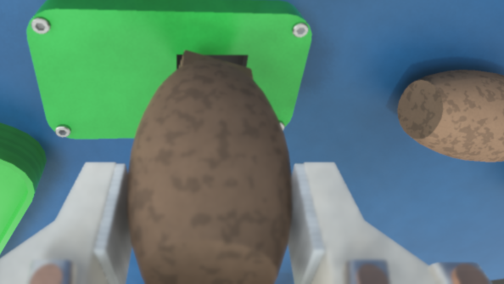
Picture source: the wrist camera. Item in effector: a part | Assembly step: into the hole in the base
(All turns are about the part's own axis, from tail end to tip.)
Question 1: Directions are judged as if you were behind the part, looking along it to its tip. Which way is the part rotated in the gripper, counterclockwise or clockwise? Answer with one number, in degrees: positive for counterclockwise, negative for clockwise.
-18.4
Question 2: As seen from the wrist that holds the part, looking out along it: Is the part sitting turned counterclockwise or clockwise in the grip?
Clockwise
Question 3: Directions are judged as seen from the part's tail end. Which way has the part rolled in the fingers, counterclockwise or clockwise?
Clockwise
